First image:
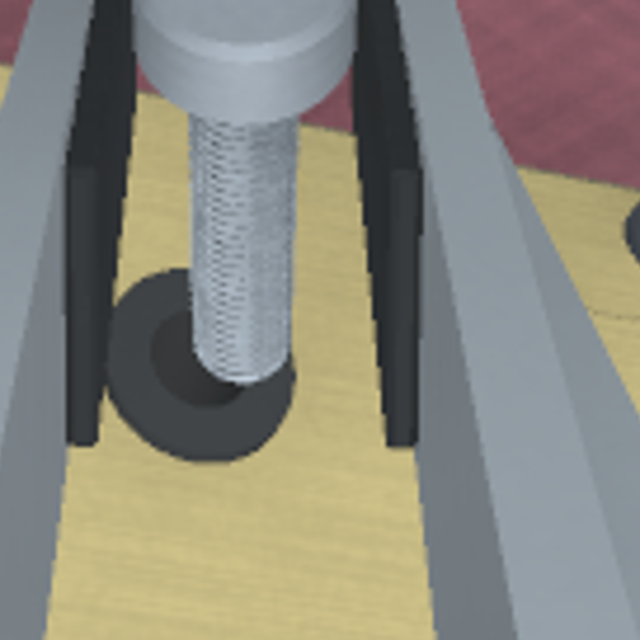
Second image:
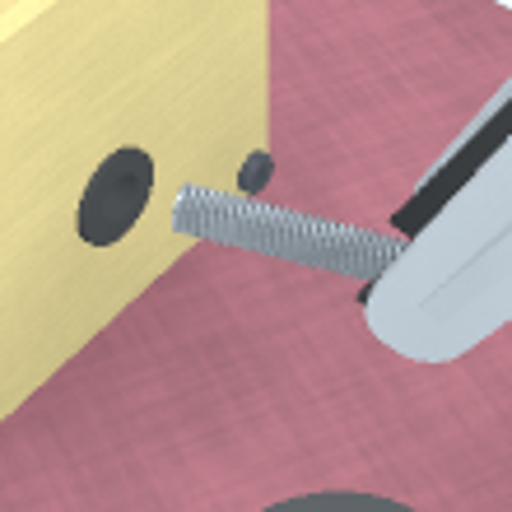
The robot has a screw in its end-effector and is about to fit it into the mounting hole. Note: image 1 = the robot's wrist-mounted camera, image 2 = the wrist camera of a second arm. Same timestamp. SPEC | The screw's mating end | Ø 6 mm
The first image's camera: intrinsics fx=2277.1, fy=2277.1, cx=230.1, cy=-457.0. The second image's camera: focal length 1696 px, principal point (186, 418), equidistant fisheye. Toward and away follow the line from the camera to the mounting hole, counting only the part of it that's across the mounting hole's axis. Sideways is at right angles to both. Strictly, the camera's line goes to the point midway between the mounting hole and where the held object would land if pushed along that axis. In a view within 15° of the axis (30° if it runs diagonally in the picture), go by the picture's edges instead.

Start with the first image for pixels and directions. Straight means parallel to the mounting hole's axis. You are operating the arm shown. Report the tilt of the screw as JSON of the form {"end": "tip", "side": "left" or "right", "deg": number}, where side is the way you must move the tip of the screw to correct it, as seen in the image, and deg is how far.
{"end": "tip", "side": "left", "deg": 16.2}

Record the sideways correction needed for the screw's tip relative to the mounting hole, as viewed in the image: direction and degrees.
Left, 16.2°

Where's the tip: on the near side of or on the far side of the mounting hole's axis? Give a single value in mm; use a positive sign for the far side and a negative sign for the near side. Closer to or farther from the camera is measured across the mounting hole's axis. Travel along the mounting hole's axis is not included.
-4
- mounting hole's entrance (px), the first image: (200, 358)
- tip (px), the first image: (242, 339)
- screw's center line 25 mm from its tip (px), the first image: (244, 72)
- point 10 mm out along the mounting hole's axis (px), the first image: (249, 273)
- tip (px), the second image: (180, 206)
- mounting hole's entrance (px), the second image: (119, 199)
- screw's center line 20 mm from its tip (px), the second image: (349, 251)
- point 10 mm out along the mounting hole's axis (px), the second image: (186, 235)
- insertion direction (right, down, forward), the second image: [-0.78, -0.48, 0.41]
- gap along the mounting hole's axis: 9 mm
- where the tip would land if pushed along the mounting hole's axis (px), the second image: (118, 173)
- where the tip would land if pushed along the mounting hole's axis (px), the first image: (196, 417)
